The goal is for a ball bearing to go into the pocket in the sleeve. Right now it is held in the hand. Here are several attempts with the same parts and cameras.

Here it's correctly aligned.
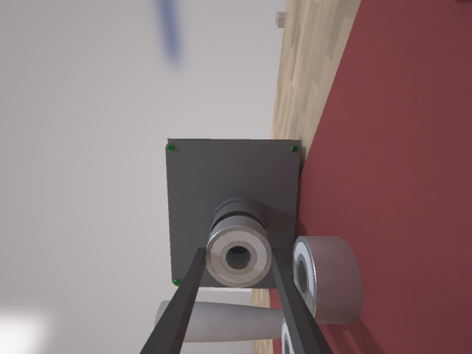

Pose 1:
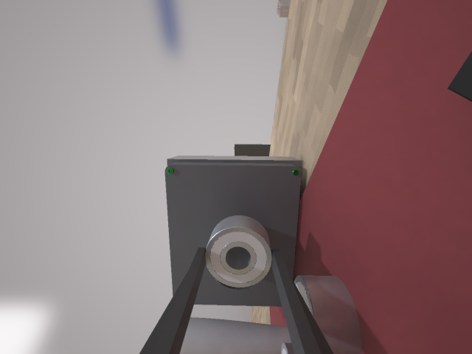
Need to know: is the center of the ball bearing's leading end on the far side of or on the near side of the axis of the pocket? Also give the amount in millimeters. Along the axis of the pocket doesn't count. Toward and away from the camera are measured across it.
near side, 21.8 mm
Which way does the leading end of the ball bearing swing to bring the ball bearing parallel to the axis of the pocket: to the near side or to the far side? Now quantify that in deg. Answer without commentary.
0°
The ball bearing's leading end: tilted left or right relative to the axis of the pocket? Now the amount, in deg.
right, 2°
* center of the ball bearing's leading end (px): [239, 243]
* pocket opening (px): [239, 265]

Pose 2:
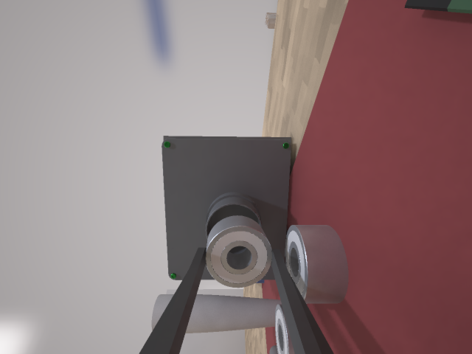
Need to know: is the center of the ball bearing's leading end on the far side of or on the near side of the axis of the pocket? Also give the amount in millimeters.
far side, 2.6 mm
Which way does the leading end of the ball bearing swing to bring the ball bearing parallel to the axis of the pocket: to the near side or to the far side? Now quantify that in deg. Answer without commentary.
0°
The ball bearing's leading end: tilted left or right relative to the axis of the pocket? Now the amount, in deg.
left, 3°
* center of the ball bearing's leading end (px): [236, 243]
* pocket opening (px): [234, 230]

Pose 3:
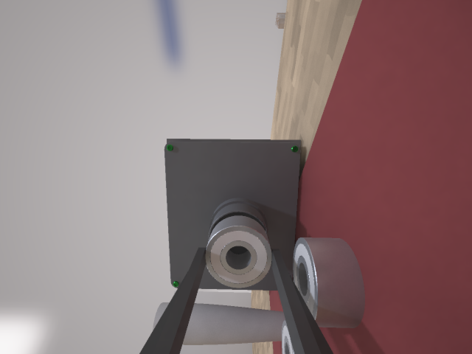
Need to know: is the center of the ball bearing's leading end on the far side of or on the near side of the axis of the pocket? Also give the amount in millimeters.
0.0 mm
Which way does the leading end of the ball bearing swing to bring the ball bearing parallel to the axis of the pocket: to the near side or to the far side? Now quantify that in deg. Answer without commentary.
0°
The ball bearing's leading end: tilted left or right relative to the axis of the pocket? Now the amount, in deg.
0°
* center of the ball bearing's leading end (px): [238, 243]
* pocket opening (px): [238, 239]

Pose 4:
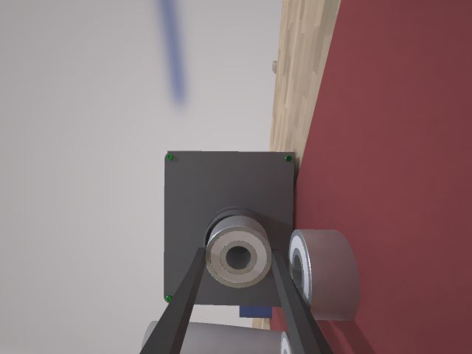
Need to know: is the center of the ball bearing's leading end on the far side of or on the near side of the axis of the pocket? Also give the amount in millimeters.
near side, 2.0 mm
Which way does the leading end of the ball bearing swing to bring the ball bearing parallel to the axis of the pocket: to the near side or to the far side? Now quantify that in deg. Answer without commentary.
far side, 9°
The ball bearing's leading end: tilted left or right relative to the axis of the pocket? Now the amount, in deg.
left, 1°
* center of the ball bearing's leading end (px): [238, 243]
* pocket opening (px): [234, 244]
